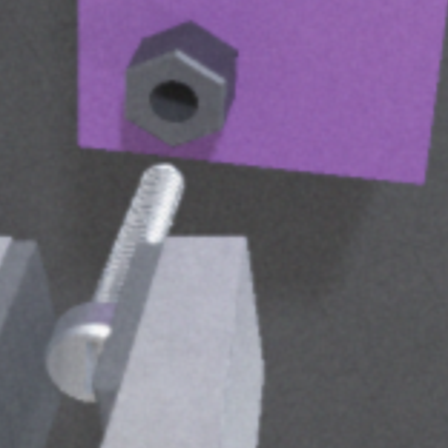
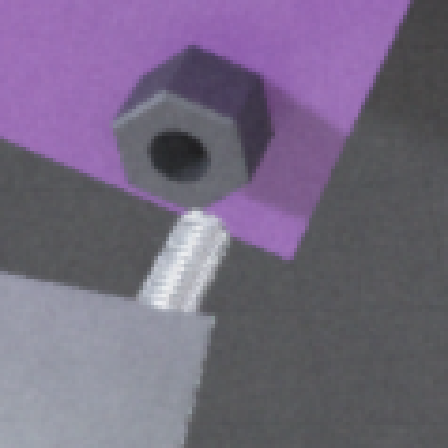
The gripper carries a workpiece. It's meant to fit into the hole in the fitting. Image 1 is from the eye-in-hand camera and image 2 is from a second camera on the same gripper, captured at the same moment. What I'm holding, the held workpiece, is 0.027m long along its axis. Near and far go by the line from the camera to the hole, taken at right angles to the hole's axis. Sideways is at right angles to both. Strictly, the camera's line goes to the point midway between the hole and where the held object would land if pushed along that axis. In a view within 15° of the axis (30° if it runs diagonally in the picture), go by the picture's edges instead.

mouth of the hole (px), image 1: [174, 101]
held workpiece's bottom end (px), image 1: [163, 181]
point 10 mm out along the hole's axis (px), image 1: [150, 154]
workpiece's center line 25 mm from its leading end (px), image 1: [97, 354]
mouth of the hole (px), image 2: [178, 156]
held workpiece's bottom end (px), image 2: [203, 233]
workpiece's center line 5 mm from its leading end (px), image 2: [181, 275]
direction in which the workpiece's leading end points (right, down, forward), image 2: [0.10, -0.49, 0.86]
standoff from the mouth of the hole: 7.8 mm
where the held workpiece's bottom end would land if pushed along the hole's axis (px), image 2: [235, 171]
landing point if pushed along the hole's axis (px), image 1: [181, 139]
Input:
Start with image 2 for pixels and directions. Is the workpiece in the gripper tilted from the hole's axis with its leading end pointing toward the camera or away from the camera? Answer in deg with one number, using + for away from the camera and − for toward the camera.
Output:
1
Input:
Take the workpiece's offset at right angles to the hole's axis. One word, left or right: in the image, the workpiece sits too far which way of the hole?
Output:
right
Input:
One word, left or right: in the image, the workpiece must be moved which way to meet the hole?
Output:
left
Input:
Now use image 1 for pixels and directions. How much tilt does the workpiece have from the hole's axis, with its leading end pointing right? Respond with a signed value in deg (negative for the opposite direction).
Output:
-1
